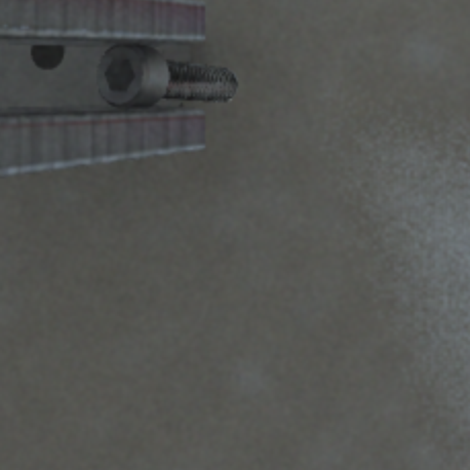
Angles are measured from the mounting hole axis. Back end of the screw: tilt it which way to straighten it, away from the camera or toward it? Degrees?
Toward the camera, 7°
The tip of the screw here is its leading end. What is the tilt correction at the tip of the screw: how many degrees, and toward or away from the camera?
7° away from the camera
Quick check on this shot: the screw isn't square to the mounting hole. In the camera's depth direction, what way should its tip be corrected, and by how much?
Away from the camera, 7°
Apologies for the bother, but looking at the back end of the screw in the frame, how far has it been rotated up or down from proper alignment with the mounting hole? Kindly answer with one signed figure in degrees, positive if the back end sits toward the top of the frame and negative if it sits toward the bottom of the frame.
+2°
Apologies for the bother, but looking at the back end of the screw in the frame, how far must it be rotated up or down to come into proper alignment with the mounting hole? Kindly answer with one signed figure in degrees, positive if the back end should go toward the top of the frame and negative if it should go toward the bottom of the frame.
-2°
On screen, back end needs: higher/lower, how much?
Lower, 2°
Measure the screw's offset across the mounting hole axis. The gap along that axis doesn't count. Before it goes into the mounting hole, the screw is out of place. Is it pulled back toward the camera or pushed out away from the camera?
Pulled back
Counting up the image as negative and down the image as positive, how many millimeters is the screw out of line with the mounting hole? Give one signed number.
+3.3 mm
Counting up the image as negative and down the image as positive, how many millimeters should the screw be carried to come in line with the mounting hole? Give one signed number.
-3.3 mm
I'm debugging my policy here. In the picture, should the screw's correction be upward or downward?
Upward
